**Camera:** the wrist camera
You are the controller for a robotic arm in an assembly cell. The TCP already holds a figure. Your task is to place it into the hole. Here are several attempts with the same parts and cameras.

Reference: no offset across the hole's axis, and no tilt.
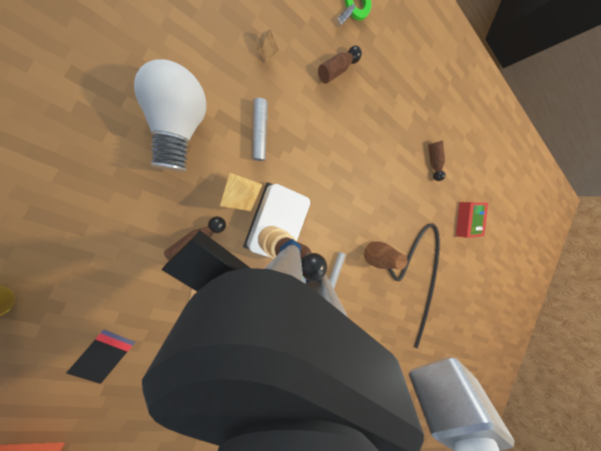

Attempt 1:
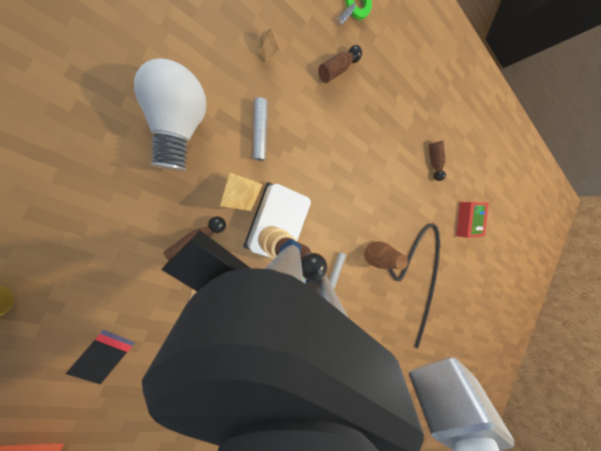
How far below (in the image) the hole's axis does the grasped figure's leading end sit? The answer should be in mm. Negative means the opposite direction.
0.1
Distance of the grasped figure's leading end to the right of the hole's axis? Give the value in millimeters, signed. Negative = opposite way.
-0.1

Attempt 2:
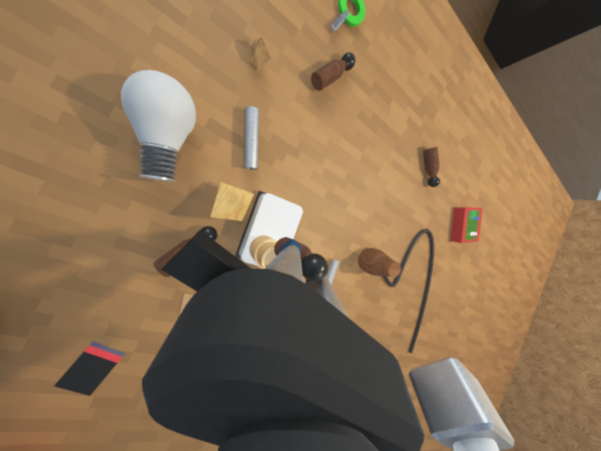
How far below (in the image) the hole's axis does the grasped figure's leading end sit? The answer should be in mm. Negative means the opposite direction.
-10.2
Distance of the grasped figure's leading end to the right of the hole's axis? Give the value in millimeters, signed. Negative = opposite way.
7.3

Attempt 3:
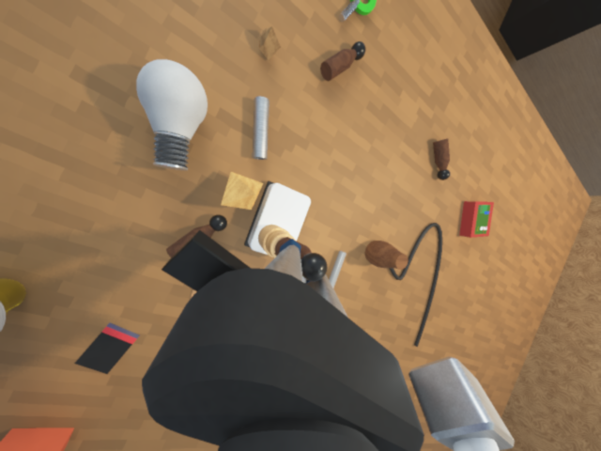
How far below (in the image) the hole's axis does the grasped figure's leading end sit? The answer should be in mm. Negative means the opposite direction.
-0.1
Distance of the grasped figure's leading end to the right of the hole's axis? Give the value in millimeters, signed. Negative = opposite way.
0.1

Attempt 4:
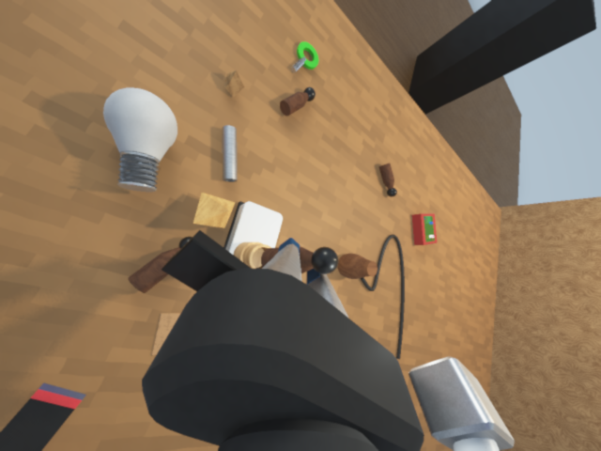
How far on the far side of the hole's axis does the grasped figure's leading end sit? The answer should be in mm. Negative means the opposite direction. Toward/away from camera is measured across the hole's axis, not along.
0.0
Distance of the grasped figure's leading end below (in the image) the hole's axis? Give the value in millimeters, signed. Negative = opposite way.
0.1

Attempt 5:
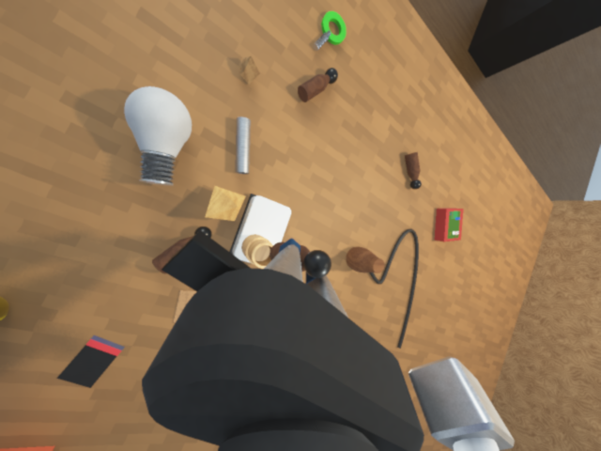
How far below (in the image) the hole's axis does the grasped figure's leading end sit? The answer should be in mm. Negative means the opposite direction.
-6.4
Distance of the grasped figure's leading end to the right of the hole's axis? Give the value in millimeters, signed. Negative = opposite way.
6.5

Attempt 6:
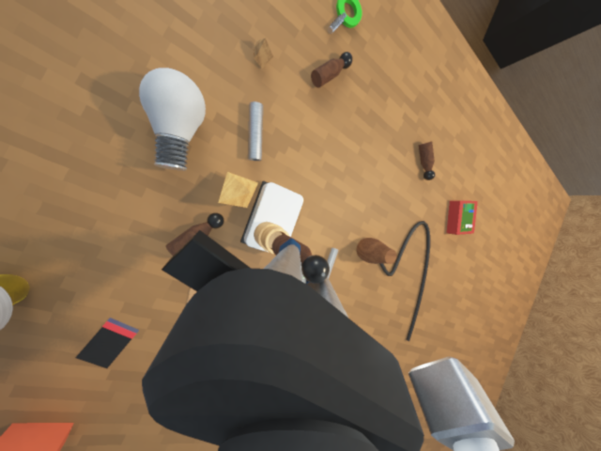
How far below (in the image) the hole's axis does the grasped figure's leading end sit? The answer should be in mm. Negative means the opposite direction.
-0.2
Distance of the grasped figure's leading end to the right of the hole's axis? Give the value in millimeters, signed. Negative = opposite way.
-1.9

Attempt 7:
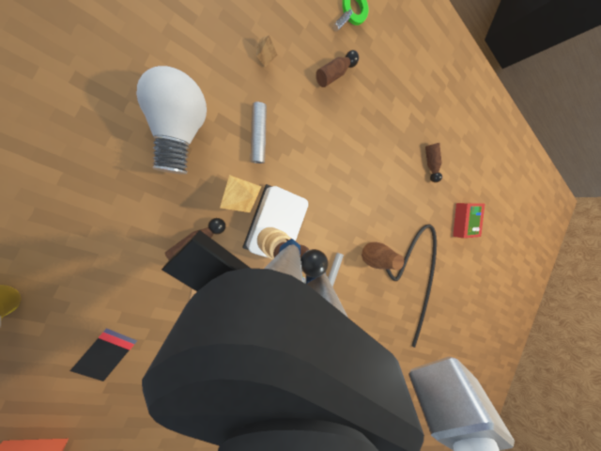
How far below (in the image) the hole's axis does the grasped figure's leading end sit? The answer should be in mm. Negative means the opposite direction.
2.0
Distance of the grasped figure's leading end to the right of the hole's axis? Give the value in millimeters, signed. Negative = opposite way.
-1.5
